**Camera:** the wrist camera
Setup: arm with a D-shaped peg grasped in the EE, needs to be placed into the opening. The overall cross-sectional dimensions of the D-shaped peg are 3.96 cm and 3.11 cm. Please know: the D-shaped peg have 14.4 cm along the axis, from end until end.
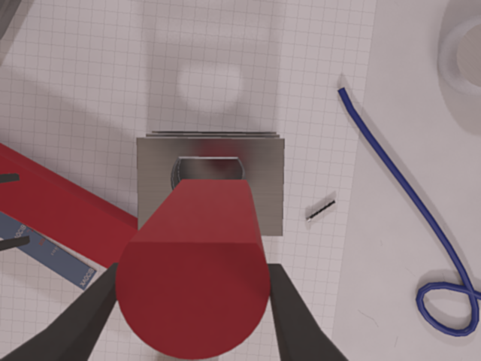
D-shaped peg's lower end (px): (214, 201)
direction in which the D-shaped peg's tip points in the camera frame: [0.00, -0.11, 0.99]
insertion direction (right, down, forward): [0.00, -0.14, 0.99]
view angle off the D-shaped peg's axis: 9°
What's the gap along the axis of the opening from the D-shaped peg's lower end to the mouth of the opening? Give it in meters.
Can't tell exactly when looking along the axis: roughly 0.026 to 0.060 m. A side view would help.
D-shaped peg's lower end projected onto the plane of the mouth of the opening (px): (216, 188)
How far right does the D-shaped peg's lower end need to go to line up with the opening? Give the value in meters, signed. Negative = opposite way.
-0.005
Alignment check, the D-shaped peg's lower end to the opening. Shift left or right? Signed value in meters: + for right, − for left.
-0.005
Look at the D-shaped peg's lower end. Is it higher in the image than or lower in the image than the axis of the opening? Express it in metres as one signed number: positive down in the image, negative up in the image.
0.005
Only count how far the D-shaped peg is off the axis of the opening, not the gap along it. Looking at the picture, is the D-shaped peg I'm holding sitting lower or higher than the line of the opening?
lower
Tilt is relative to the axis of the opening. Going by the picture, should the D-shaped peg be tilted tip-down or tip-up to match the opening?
tip-up
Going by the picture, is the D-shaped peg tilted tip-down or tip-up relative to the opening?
tip-down
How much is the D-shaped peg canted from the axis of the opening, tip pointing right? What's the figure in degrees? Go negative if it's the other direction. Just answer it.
0
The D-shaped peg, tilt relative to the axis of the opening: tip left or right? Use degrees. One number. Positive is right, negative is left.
0
